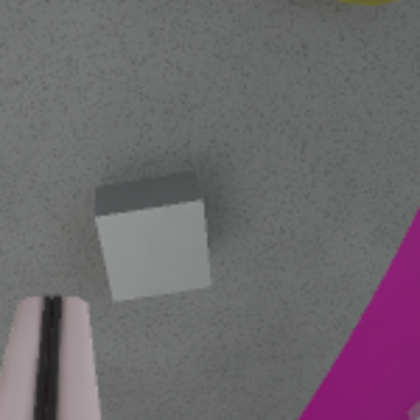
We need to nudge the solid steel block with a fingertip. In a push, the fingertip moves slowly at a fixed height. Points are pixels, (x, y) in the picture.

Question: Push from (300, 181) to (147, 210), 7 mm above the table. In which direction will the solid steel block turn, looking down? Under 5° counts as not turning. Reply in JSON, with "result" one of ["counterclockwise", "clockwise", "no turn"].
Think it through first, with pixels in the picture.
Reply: In the picture, it goes mostly left.
The center of mass is at (153, 237).
The push's line passes above the center of mass.
Pushing left, above the center of mass, turns it counterclockwise.
Answer: {"result": "counterclockwise"}
